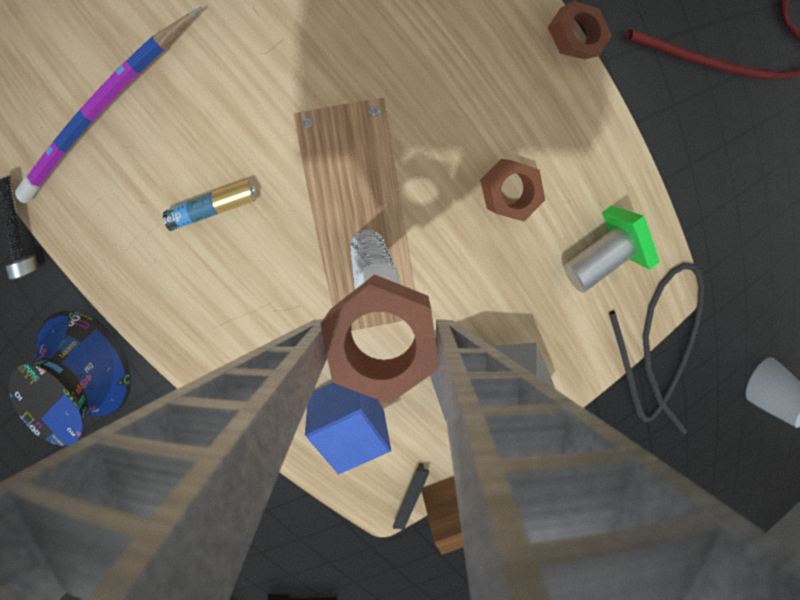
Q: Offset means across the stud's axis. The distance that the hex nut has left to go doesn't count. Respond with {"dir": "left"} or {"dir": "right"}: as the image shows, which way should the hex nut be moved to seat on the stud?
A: {"dir": "right"}
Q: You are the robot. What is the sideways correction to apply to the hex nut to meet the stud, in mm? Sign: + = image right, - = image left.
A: +2 mm
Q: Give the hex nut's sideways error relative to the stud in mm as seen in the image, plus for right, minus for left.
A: -2 mm
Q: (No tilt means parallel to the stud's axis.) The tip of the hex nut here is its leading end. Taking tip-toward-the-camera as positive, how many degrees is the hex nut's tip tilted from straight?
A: -9.7 degrees
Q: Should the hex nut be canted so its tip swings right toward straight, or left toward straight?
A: Left
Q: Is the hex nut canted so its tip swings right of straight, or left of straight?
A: Right
